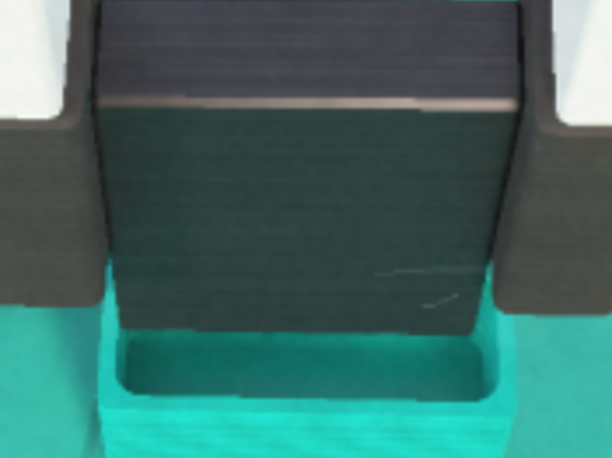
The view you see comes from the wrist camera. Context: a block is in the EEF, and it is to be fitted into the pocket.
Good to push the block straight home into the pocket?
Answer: Yes. It's lined up and straight, so slide it straight in.
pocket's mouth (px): (306, 334)
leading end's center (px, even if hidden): (296, 287)
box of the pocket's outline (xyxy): [112, 268, 500, 402]
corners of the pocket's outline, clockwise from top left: (120, 268), (497, 274), (500, 402), (112, 395)
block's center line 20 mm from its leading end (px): (302, 143)
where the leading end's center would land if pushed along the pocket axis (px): (294, 325)
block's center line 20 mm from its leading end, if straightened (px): (303, 142)
